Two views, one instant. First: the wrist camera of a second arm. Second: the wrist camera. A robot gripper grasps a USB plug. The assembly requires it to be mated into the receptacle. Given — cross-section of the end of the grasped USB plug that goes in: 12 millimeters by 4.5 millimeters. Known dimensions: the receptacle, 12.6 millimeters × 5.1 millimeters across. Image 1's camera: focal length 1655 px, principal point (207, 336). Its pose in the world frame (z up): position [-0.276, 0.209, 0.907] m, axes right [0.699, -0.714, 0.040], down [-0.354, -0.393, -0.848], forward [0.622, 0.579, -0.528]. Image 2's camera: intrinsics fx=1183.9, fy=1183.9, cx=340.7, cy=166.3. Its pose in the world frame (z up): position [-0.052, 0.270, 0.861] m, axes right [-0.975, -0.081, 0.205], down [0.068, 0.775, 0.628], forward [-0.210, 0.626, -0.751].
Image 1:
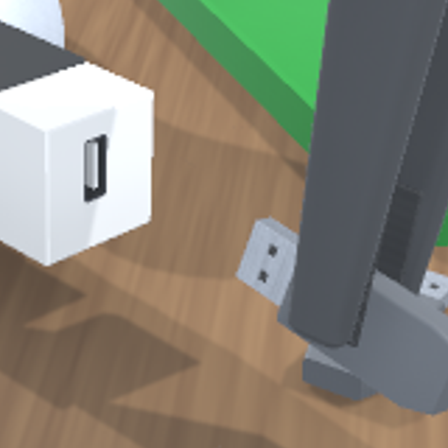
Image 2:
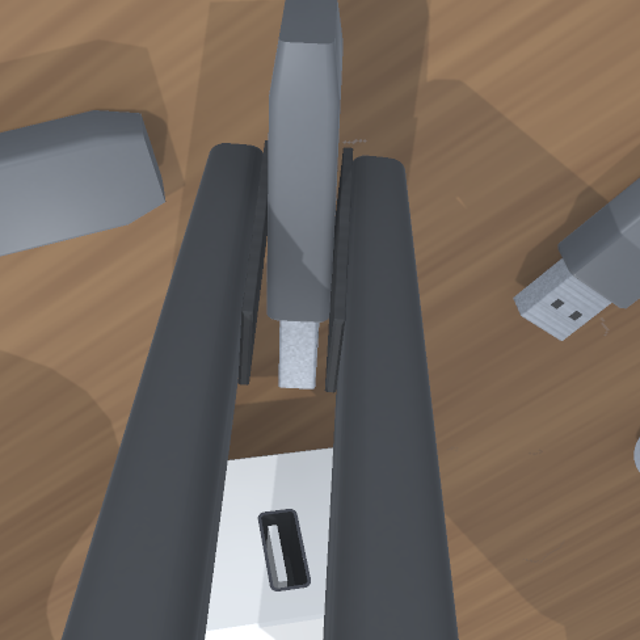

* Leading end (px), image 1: (252, 246)
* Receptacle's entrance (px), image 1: (95, 168)
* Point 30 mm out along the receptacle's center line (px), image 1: (203, 222)
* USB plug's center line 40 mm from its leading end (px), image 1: (421, 360)
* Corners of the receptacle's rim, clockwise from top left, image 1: (85, 143), (105, 136), (104, 193), (85, 201)
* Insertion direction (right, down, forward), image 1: [-0.71, -0.39, 0.58]
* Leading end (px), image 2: (299, 358)
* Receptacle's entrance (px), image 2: (283, 548)
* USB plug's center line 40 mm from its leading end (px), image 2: (307, 76)
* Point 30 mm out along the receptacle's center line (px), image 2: (295, 420)
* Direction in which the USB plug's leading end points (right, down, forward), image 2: [-0.04, 0.86, 0.51]
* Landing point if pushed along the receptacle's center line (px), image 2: (282, 548)
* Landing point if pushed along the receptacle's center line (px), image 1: (95, 168)

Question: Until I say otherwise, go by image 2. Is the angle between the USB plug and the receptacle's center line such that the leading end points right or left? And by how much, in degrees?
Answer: Right, 3 degrees

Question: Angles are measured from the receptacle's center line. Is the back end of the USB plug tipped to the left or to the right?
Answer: left

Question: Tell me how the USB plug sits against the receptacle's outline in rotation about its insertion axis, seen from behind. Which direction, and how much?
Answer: Clockwise, 14 degrees

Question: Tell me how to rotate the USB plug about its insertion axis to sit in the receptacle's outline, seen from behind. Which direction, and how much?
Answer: Counterclockwise, 14 degrees

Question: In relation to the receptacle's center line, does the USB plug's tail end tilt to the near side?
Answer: No

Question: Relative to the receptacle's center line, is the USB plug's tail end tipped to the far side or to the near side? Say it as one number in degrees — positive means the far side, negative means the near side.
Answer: 8

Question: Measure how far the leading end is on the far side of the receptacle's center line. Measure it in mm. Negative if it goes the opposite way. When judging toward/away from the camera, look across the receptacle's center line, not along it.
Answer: 0
